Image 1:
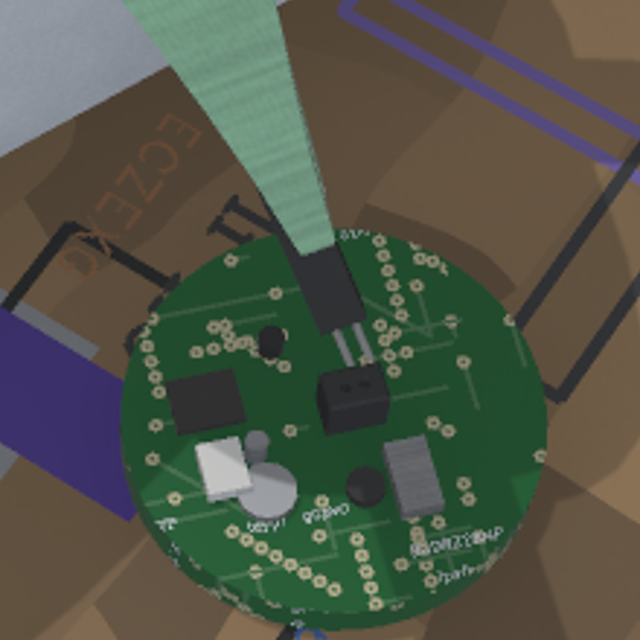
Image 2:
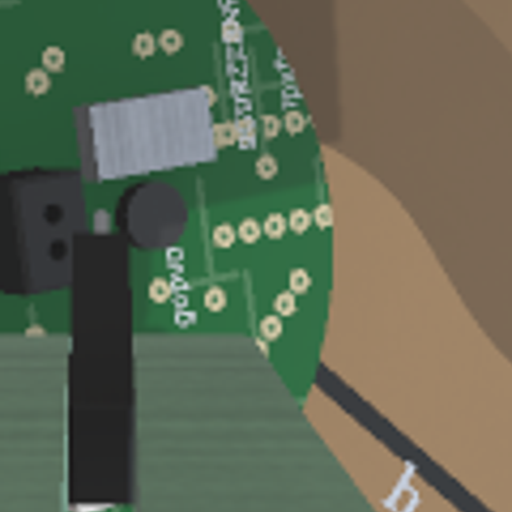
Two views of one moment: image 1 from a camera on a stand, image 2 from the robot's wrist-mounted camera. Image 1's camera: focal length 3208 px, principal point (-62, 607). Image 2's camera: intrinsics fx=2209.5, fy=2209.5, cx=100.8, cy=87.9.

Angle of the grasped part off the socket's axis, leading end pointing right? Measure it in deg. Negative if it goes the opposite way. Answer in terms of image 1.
+26

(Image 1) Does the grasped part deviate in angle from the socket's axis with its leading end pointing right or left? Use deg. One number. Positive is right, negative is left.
+26

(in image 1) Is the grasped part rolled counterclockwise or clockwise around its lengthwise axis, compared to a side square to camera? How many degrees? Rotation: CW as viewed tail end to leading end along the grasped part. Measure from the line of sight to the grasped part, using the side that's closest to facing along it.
Unclear from this view: somewhere between 19° clockwise and 8° counterclockwise. A closer look or another angle would help.

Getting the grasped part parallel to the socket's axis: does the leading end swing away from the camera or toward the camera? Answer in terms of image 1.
Away

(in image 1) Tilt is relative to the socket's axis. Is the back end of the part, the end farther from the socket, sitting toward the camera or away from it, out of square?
Away from it
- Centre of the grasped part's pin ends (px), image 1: (360, 361)
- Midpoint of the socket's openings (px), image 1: (355, 384)
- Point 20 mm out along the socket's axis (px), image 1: (368, 312)
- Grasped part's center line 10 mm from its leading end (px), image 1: (334, 301)
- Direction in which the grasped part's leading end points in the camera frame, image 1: [0.40, 0.69, 0.60]
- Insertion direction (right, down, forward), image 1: [0.04, 0.38, 0.93]
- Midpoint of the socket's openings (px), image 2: (55, 232)
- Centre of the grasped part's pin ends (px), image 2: (101, 234)
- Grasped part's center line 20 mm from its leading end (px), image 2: (101, 367)
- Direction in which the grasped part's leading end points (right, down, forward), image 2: [0.00, -0.32, 0.95]
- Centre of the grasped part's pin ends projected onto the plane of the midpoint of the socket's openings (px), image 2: (55, 231)
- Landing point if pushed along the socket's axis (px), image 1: (355, 384)

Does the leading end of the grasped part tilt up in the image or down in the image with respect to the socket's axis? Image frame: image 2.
Up

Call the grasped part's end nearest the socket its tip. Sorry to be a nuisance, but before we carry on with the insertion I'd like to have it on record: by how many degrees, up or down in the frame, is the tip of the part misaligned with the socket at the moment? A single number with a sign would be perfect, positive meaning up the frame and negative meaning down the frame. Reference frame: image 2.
+22°
